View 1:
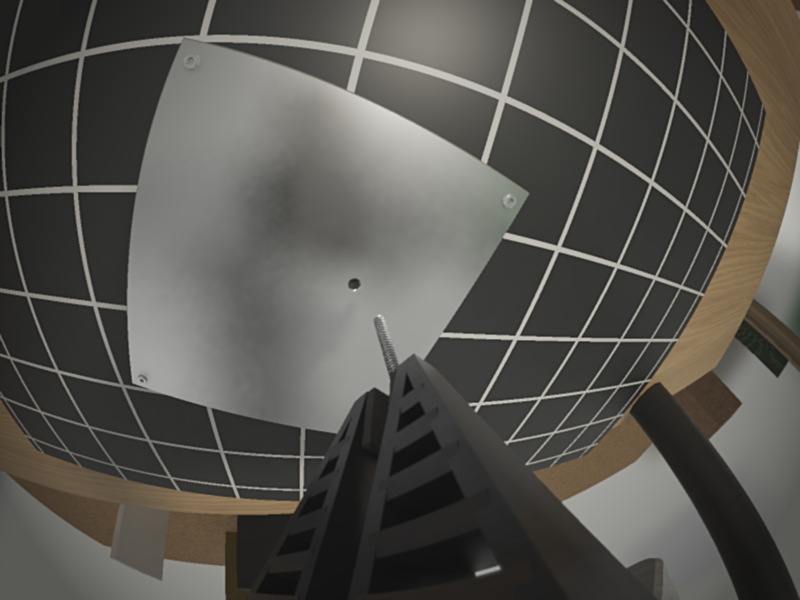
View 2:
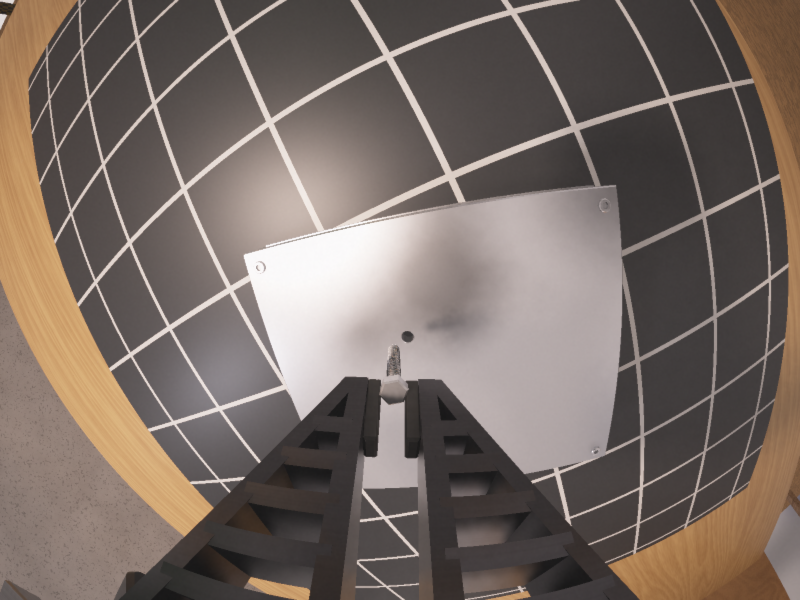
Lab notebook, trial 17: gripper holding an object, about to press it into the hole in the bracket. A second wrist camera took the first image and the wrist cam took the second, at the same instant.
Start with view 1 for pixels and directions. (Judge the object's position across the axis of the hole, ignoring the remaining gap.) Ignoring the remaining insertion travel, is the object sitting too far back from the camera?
Yes.
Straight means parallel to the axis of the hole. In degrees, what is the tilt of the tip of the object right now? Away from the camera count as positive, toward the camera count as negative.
-12°
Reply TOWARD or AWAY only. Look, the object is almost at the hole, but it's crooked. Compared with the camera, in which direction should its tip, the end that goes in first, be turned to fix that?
AWAY
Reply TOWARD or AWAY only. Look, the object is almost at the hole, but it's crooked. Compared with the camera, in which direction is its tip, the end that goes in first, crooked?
TOWARD
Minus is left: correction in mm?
-4.0 mm
